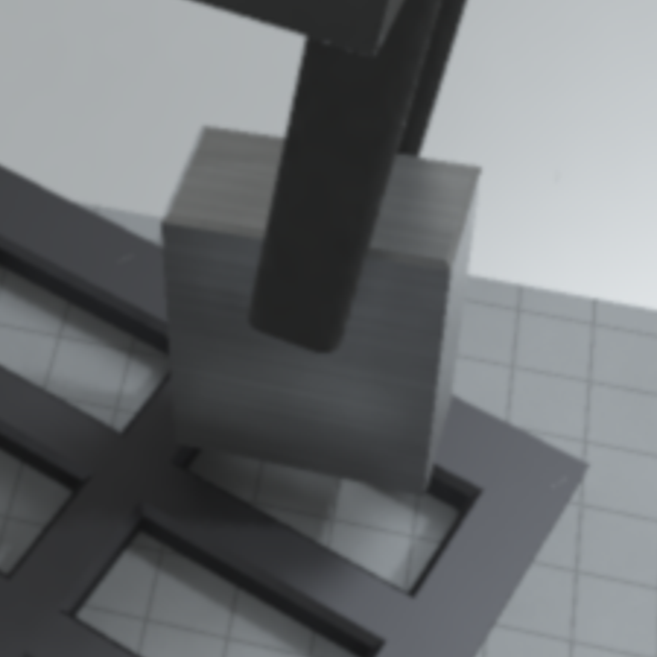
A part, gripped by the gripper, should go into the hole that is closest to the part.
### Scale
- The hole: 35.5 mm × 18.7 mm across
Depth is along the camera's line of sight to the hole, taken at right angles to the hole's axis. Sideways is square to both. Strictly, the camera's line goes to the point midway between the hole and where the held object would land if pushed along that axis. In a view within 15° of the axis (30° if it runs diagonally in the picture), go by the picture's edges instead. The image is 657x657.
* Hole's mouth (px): x=325, y=475
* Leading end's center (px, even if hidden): x=312, y=424
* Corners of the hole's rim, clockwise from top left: x=248, y=373, x=472, y=491, x=409, y=587, x=181, y=460
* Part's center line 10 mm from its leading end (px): x=314, y=378
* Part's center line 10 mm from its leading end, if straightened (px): x=324, y=382
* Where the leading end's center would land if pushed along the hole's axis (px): x=306, y=445
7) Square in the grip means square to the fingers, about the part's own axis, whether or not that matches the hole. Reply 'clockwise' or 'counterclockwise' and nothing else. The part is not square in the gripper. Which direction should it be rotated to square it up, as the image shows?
clockwise
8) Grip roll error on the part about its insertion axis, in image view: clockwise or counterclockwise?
counterclockwise
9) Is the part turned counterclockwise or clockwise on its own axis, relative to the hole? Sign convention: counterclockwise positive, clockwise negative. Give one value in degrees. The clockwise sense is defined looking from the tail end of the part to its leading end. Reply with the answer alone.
14
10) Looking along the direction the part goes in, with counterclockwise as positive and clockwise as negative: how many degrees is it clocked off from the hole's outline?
14°
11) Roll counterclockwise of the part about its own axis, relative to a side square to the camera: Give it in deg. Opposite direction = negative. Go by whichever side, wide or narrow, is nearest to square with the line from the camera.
-13
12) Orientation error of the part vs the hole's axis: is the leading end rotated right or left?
Right
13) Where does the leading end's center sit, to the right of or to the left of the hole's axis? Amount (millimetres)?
3.7 mm left
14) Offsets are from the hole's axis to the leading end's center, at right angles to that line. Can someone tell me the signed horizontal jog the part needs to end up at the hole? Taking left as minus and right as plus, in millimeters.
+3.7 mm
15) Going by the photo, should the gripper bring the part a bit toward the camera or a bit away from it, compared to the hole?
A bit toward the camera, 4.0 mm.
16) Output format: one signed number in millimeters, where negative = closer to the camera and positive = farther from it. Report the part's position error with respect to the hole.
4.0
